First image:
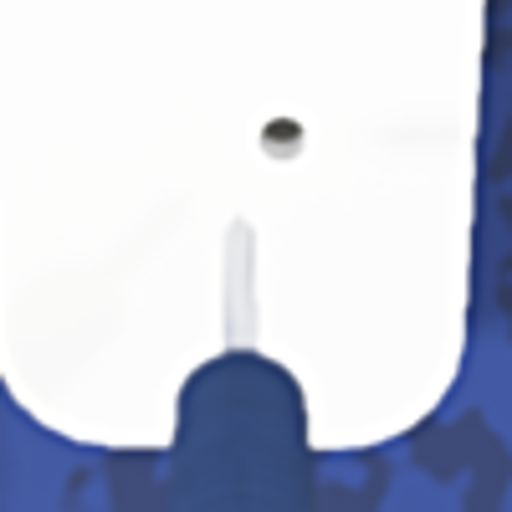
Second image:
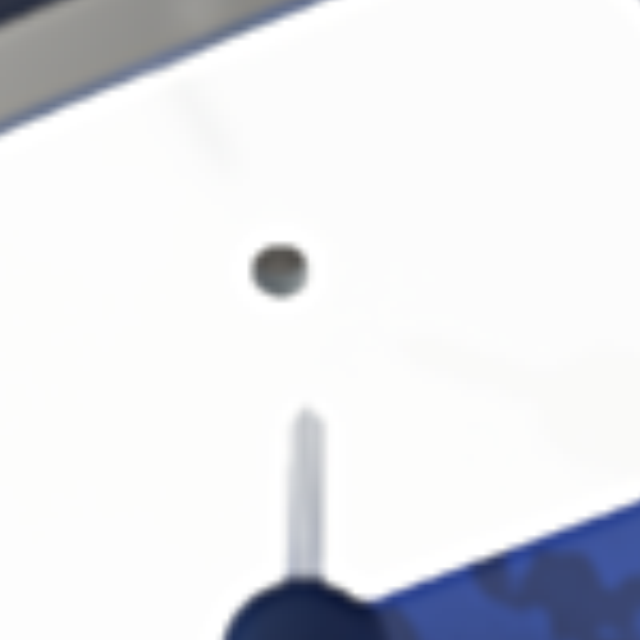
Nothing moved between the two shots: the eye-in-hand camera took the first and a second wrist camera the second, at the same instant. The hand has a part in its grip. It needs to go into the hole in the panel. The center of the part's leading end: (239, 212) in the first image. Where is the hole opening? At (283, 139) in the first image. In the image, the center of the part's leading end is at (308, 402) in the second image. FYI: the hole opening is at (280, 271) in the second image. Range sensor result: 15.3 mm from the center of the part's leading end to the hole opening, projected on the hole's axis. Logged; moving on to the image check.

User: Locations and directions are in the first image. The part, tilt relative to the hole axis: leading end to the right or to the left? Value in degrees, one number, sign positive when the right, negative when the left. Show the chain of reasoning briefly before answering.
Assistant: Leading end at (239, 212)
30 mm back along its center line: (240, 377)
If it were straight, that would be at (238, 378)
The difference has a component of 2.6 px to the right
At about 13.94 px/mm, that's 2.6 / 13.94 = 0.2 mm
Its tail end leans asin(0.2 / 30) = 0° that way
Final answer: 0
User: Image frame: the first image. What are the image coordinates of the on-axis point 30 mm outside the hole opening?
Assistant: (288, 283)
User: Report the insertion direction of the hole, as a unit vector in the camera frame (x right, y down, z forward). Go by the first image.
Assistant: [0.00, -0.54, 0.84]
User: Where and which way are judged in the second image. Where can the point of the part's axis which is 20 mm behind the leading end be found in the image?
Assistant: (305, 534)
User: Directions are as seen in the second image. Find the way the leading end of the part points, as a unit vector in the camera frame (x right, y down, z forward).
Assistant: [0.01, -0.54, 0.84]
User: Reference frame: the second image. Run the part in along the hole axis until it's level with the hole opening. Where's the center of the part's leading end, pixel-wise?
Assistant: (308, 315)
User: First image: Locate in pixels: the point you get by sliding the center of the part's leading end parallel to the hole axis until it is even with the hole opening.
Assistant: (239, 143)
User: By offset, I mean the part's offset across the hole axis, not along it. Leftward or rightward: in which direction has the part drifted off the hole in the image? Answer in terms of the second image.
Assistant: Rightward
